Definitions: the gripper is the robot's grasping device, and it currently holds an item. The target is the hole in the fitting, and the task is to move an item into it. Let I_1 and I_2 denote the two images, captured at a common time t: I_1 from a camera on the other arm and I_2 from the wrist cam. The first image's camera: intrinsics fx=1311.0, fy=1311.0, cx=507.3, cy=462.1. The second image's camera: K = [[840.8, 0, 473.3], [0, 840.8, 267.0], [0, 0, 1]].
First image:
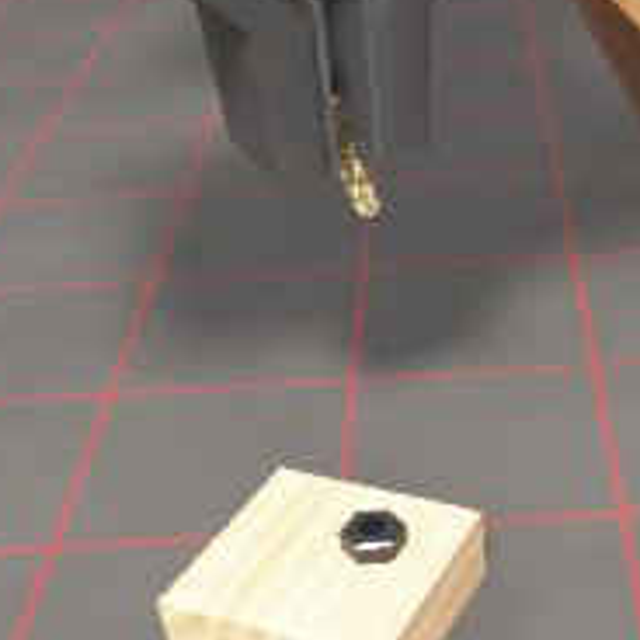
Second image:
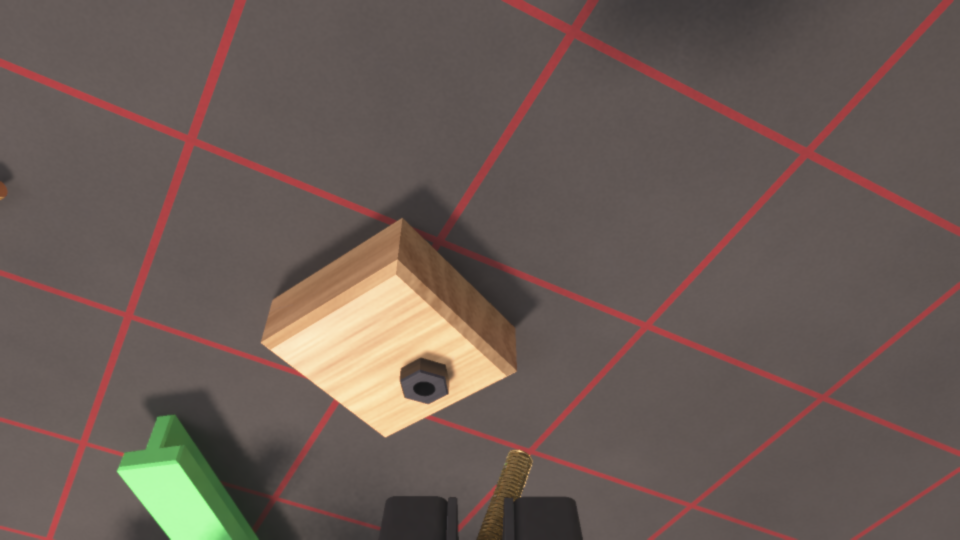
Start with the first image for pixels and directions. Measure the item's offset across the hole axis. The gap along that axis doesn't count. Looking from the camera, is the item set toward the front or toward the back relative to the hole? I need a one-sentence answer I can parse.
It is set toward the back.

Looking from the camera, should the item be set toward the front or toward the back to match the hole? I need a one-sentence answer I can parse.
It should be set toward the front.

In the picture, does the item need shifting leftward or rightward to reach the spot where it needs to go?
It needs shifting leftward.

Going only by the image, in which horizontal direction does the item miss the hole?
Rightward

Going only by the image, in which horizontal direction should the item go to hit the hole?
Leftward

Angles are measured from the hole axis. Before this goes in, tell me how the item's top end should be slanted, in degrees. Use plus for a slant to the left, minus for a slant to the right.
-16°

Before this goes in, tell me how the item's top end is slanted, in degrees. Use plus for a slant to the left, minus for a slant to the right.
+16°

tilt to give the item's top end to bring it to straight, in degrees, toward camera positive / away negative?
-10°

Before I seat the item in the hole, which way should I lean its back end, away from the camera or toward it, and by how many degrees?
Away from the camera, by 10 degrees.

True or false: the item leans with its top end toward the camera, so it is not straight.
True
